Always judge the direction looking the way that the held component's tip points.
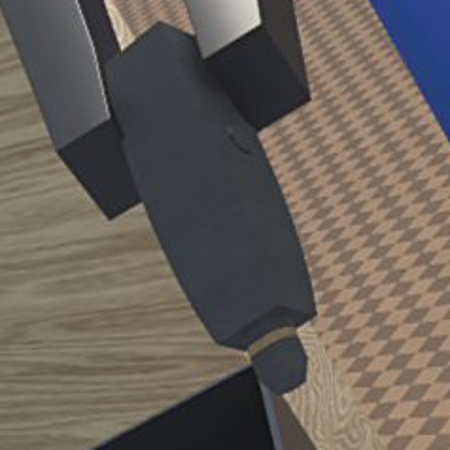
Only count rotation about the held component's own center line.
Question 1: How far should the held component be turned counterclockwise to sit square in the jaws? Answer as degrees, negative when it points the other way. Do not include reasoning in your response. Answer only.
15.3
